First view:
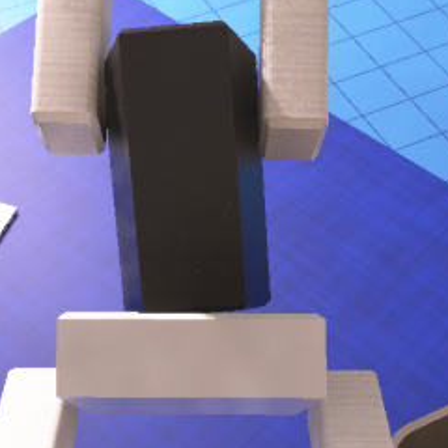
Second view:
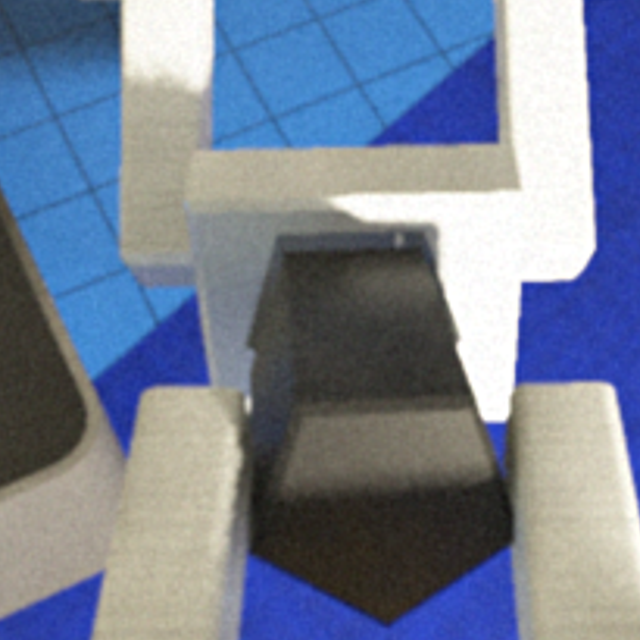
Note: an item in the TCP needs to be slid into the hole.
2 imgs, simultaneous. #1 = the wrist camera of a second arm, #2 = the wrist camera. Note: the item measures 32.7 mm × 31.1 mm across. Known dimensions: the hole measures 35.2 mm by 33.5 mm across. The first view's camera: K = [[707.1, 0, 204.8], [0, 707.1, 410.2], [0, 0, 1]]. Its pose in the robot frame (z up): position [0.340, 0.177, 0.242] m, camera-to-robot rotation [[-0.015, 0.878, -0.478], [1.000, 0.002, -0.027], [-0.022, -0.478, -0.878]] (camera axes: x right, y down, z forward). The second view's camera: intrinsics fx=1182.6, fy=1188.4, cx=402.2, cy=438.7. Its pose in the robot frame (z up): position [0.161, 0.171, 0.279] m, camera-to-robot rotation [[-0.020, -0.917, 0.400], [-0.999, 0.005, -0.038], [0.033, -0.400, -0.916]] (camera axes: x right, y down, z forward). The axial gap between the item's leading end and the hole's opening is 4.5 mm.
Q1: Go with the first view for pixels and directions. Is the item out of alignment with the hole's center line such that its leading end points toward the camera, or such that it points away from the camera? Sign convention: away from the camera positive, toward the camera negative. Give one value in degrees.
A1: 14

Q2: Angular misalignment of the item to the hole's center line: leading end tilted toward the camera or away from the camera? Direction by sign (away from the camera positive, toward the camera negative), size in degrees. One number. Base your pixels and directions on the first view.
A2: 14

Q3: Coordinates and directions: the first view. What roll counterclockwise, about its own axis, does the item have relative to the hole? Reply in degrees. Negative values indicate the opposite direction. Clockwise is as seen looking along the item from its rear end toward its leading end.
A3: -2

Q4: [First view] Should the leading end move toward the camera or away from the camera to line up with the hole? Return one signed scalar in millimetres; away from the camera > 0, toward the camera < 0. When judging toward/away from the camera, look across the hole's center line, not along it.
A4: -0.3

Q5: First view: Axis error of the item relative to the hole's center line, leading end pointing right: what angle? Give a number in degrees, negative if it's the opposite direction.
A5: 5
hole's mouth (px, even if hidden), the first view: (197, 332)
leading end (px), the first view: (197, 311)
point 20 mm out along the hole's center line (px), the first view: (197, 240)
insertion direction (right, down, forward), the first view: [0.00, 1.00, -0.08]
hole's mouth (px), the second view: (353, 314)
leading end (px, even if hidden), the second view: (354, 333)
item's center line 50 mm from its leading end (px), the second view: (385, 499)
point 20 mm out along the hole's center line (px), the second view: (353, 397)
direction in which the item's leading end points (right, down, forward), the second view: [-0.11, -0.47, 0.88]
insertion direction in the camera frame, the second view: [-0.03, -0.67, 0.74]
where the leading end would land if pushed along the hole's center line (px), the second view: (354, 315)
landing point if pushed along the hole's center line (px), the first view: (196, 332)
